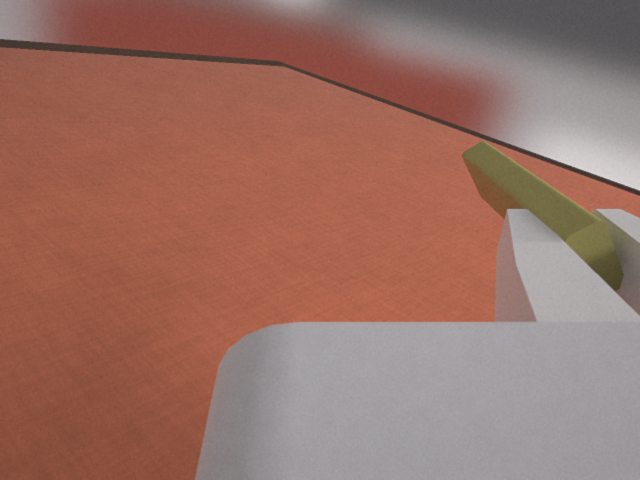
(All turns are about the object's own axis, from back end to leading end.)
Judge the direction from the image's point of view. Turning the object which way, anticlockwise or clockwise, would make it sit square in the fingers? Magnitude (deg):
Clockwise, 30.5 degrees

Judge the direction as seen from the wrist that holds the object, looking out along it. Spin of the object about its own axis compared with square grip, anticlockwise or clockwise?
Anticlockwise

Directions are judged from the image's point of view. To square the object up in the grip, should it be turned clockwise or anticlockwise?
Clockwise

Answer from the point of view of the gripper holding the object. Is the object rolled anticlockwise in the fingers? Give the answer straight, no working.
Yes
